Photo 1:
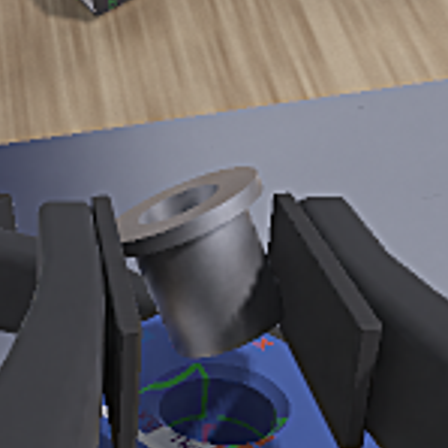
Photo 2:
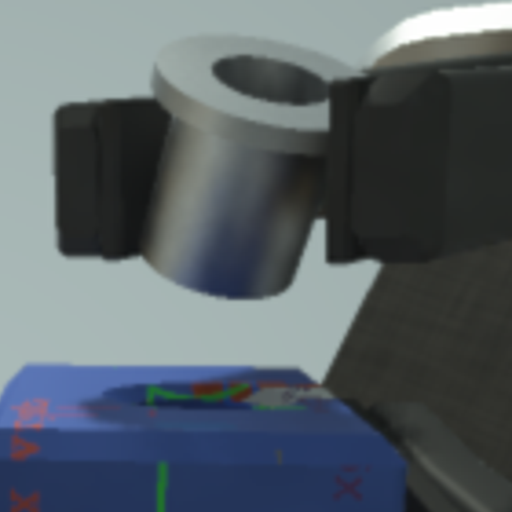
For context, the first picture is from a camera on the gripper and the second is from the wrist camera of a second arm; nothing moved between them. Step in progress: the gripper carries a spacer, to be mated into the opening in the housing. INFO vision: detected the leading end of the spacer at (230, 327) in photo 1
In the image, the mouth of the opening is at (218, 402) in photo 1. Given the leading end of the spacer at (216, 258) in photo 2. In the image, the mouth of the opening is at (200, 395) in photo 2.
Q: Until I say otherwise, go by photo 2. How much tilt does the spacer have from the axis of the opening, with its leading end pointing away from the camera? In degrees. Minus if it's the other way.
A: +25
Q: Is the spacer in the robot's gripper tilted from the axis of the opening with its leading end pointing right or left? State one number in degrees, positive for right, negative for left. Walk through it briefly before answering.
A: Leading end at (216, 258)
10 mm back along its center line: (248, 155)
If it were straight, that would be at (222, 144)
The difference has a component of 25.6 px right
At about 11.7 px/mm, that's 25.6 / 11.7 = 2.2 mm
Its rear end leans asin(2.2 / 10) = 13° that way, so its leading end points left
Answer: -13
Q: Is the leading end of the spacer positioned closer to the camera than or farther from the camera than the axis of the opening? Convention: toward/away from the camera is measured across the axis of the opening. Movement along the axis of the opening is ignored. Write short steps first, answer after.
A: Photo 2: leading end at (216, 258), opening at (200, 395)
Photo 1: leading end at (230, 327), opening at (218, 402)
Let g be the gap along the axis, d the offset away from photo 2's camera, and s the offset to the right in photo 2
s ≈ 0.8 mm
In photo 2 it looks 12.5 mm out along the axis: 0.99 g + 0.14 d = 12.5
In photo 1 it looks 0.6 mm across the axis (right is positive): 0.7 d - 0.71 s = 0.6
Solving: g = 12.4 mm, d = 1.7 mm
Answer: farther
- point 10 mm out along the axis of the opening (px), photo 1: (224, 336)
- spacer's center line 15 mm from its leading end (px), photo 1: (183, 217)
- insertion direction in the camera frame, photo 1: [0.03, 0.85, 0.52]
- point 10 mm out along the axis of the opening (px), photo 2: (205, 285)
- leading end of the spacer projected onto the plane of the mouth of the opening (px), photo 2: (209, 392)
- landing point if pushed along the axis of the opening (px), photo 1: (222, 410)
